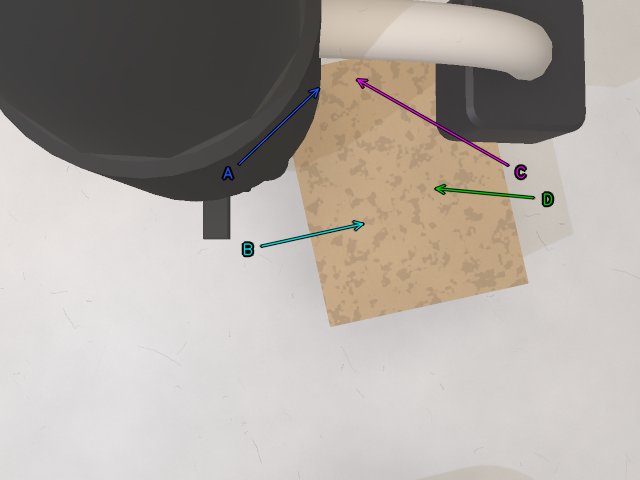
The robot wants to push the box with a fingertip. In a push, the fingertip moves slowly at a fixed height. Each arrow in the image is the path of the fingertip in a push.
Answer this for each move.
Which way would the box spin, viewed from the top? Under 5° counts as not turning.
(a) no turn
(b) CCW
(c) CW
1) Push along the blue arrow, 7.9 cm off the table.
c
